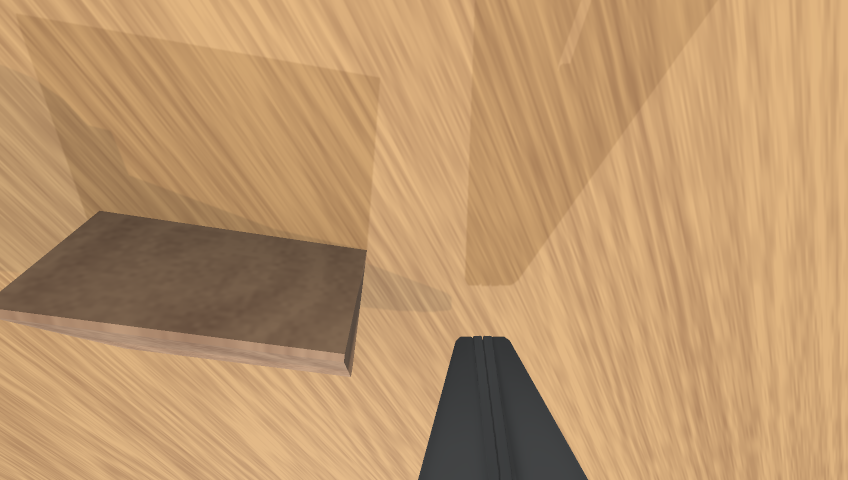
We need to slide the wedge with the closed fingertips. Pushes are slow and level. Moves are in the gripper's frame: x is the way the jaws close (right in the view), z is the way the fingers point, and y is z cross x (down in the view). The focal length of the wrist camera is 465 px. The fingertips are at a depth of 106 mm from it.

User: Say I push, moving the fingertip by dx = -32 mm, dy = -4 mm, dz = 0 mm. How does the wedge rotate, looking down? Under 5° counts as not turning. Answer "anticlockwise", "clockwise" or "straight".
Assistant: straight
